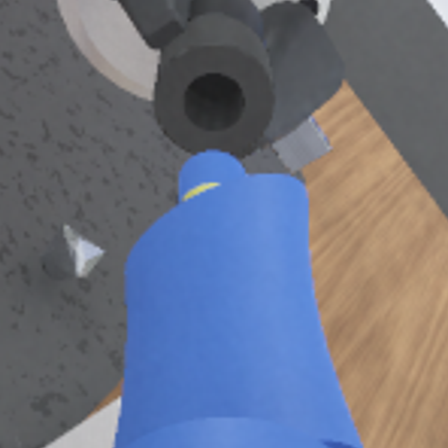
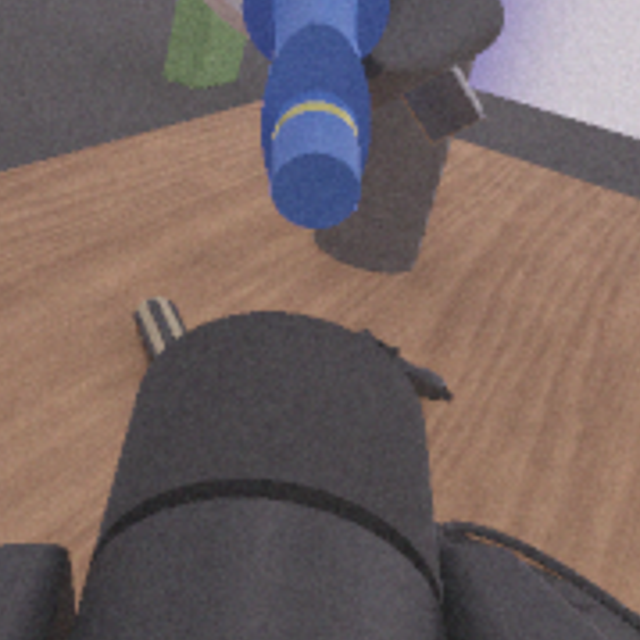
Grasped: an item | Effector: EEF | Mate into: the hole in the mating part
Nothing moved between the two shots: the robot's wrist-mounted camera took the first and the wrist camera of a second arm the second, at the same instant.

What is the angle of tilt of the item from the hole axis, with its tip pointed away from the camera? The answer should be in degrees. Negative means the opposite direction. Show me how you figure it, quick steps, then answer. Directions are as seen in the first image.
Tip at (212, 180)
30 mm back along its center line: (217, 339)
If it were straight, that would be at (212, 332)
The difference has a component of 6.5 px further from the camera
At about 9.17 px/mm, that's 6.5 / 9.17 = 0.7 mm
Its rear end leans asin(0.7 / 30) = 1° that way, so its tip points nearer to the camera
=> -1
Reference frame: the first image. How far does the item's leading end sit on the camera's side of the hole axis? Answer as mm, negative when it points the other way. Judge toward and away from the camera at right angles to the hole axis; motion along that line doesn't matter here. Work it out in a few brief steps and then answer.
The first image: tip at (212, 180), hole at (213, 102)
The second image: tip at (315, 191), hole at (277, 425)
Let g be the gap along the axis, d the offset away from the first image's camera, and s the offset to the right in the first image
s ≈ -0.1 mm
In the first image it looks 9.1 mm out along the axis: 0.37 g + 0.93 d = 9.1
In the second image it looks 20.4 mm out along the axis: 0.67 g - 0.45 d + 0.59 s = 20.4
Solving: g = 29.3 mm, d = -1.9 mm
=> +1.9
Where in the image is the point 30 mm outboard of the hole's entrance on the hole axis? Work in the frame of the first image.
(213, 195)
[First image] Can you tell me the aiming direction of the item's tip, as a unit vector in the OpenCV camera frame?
[-0.03, -0.50, 0.86]
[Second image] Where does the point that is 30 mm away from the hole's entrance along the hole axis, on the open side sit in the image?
(298, 196)
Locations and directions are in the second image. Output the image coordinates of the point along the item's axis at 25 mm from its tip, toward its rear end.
(315, 81)
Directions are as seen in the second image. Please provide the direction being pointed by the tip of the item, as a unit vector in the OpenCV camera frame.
[-0.09, 0.47, -0.88]
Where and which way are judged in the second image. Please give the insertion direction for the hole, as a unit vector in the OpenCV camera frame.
[-0.12, 0.47, -0.87]
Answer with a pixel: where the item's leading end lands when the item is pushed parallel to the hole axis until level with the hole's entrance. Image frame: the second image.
(302, 417)
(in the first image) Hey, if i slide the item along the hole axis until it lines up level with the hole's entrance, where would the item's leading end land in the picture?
(212, 91)
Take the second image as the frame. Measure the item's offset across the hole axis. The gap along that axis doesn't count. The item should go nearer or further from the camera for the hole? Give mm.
Further, 0.9 mm.
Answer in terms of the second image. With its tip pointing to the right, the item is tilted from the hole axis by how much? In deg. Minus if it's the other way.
+2
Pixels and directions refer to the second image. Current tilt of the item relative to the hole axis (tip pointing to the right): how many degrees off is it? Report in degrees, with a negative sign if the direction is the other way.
+2
